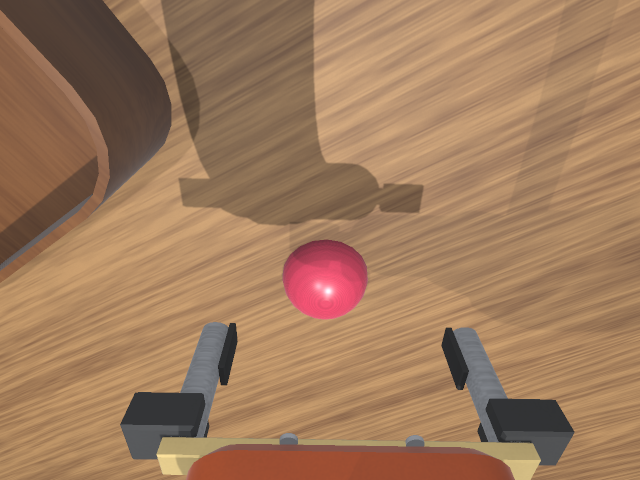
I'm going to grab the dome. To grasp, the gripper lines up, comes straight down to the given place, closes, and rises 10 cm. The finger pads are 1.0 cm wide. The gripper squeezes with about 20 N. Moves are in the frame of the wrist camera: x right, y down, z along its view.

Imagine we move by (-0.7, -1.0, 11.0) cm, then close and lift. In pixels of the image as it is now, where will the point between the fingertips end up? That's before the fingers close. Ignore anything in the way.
(321, 280)

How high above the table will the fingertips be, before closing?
0.3 cm

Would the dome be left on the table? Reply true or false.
false
